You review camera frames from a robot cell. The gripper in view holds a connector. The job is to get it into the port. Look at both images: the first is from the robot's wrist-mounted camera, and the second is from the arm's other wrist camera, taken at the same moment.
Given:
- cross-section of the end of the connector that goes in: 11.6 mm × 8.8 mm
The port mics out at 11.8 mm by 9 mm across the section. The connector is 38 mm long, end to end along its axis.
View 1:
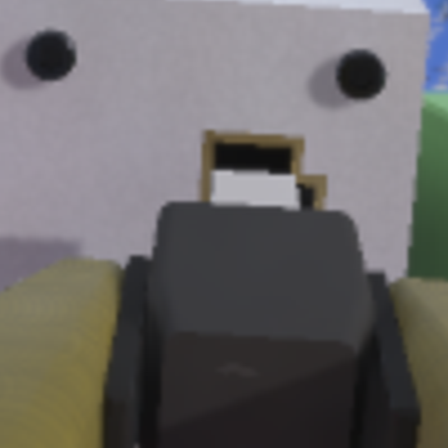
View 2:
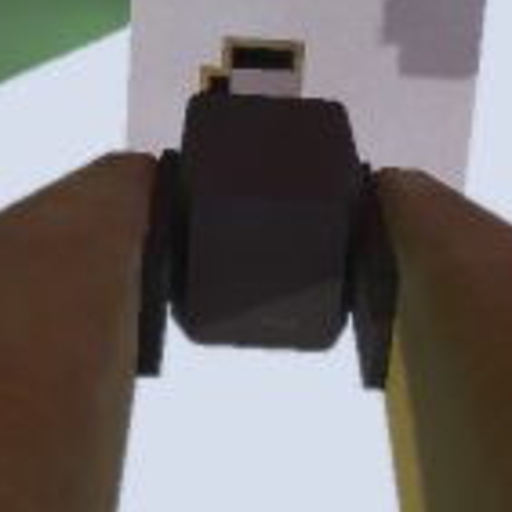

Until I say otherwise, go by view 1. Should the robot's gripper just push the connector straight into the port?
Yes. It's lined up and straight, so push it straight in.
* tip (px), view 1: [249, 240]
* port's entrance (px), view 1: [248, 210]
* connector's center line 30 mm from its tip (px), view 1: [253, 378]
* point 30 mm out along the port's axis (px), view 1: [250, 331]
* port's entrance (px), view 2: [259, 101]
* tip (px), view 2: [261, 125]
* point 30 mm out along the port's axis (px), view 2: [264, 197]
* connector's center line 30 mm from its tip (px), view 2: [264, 234]
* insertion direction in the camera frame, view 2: [0.03, -0.31, 0.95]
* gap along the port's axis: 8.7 mm
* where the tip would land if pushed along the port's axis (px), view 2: [259, 101]
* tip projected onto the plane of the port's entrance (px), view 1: [248, 210]
